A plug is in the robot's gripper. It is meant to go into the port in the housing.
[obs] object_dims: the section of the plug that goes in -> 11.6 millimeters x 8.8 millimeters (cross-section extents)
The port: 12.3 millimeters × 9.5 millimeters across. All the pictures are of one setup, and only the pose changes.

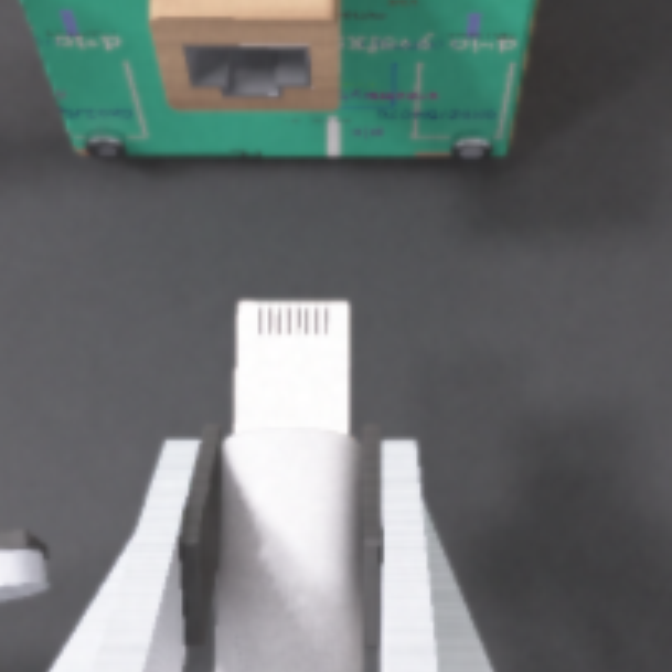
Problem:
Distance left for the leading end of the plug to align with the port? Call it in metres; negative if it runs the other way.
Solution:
0.006

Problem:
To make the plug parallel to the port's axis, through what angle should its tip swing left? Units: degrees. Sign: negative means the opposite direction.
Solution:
0

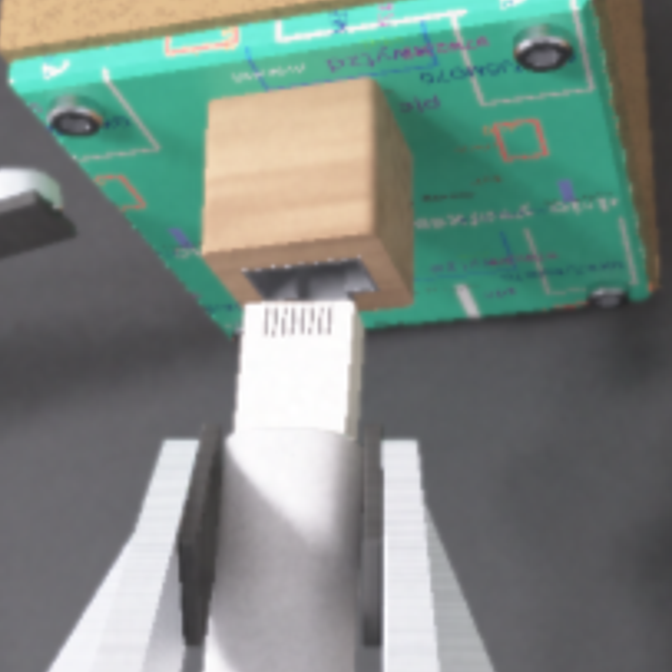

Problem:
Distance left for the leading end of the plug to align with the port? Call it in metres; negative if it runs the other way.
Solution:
0.000

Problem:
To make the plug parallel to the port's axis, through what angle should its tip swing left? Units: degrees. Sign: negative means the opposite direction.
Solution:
3

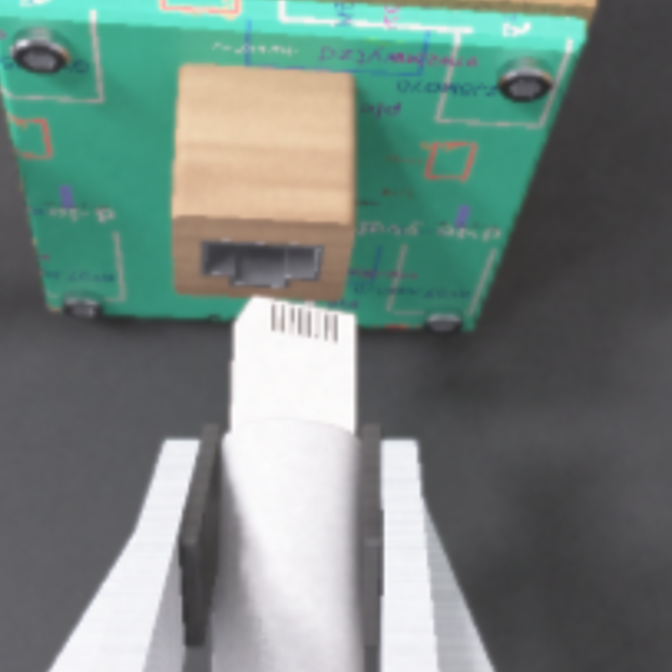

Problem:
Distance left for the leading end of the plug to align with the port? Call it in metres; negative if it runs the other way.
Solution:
0.004

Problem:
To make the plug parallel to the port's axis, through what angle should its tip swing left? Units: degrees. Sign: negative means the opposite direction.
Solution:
0

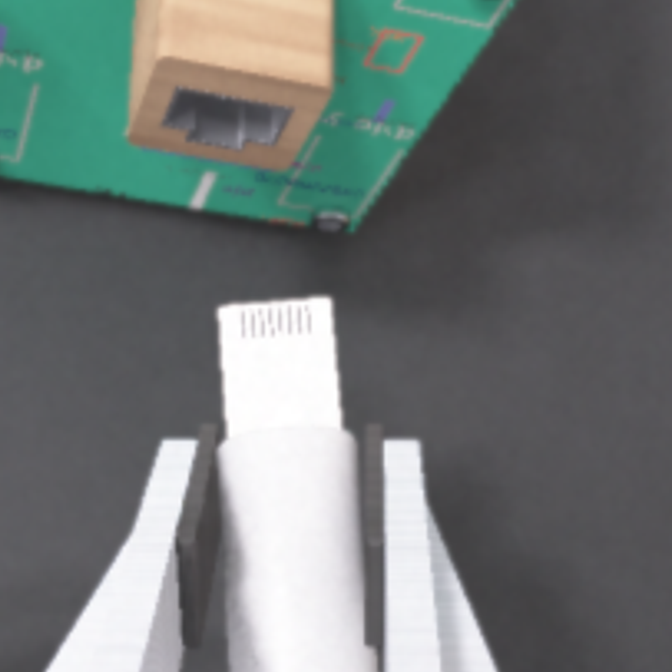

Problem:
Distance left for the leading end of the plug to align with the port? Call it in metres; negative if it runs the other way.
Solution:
0.006

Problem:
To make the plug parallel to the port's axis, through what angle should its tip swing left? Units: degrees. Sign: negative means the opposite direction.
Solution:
-5

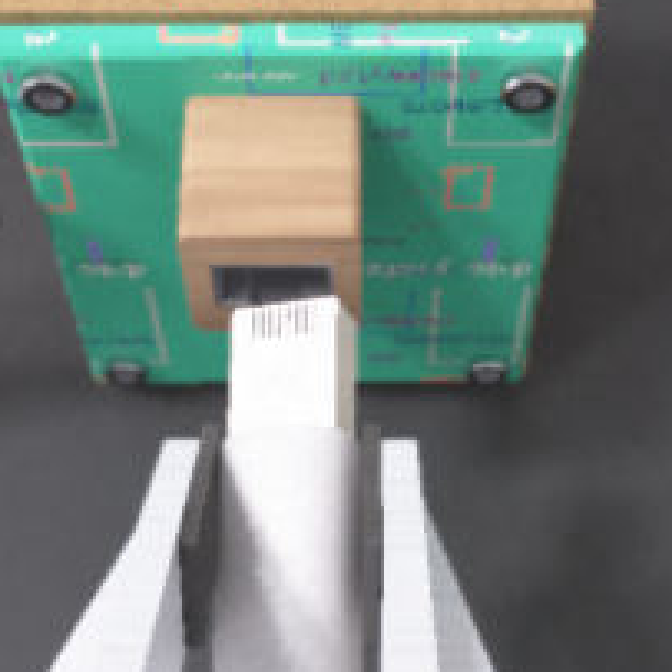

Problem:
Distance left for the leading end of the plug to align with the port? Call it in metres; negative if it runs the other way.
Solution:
0.002

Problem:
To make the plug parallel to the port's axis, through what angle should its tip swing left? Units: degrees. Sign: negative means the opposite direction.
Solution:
0

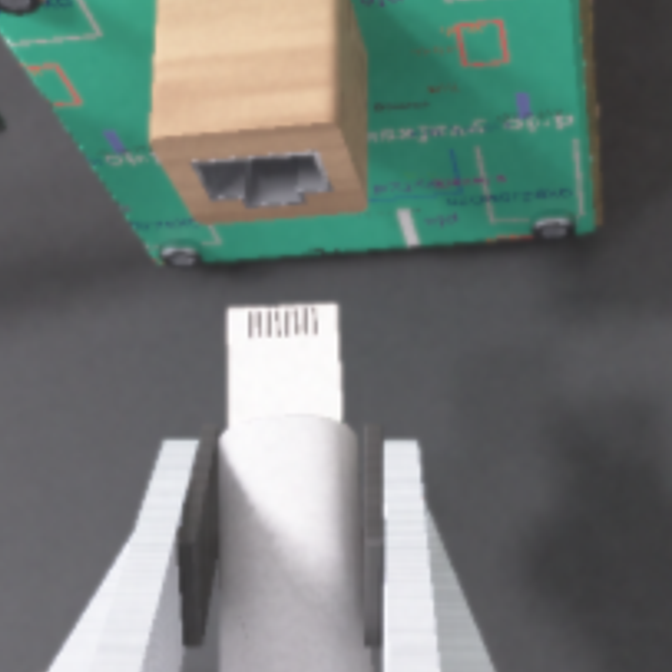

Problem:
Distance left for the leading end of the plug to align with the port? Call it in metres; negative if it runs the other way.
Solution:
0.003

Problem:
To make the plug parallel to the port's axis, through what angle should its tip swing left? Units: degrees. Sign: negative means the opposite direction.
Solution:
-3

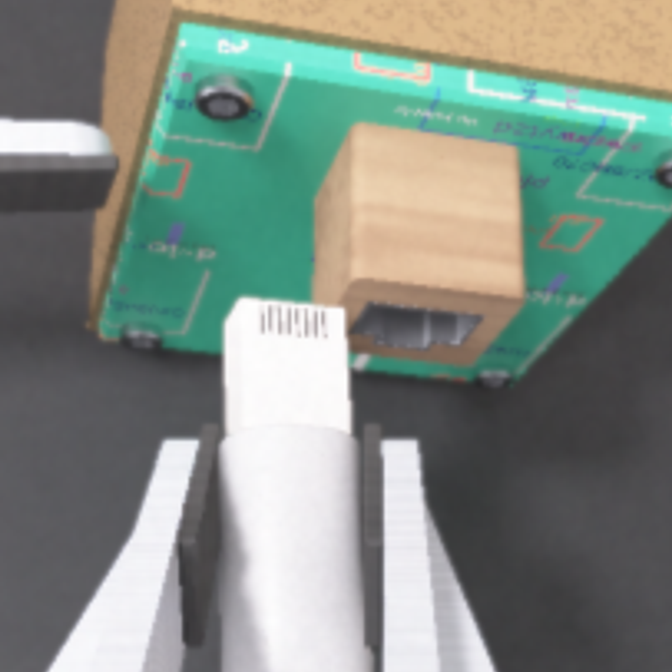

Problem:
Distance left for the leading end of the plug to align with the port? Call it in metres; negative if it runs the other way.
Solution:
-0.015

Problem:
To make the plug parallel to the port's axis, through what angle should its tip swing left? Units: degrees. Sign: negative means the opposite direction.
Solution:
-3

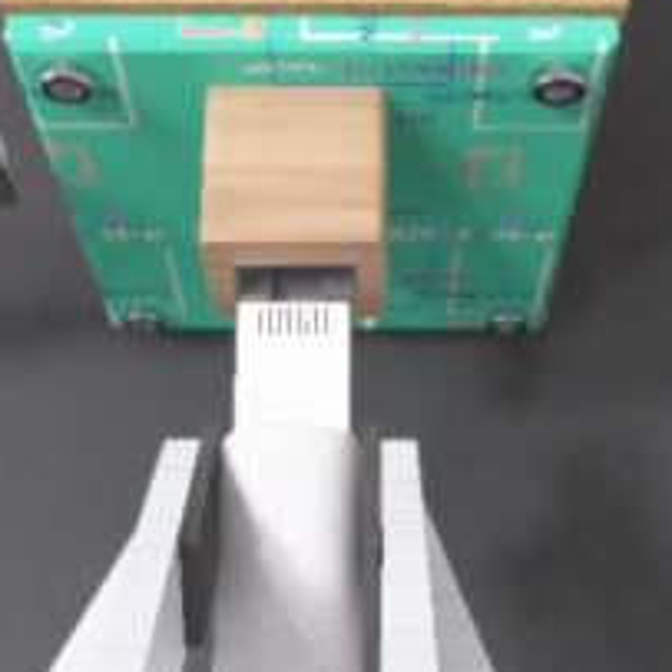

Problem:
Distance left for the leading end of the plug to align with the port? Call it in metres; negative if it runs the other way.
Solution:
0.000

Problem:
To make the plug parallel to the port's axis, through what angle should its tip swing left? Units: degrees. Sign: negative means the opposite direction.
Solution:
0
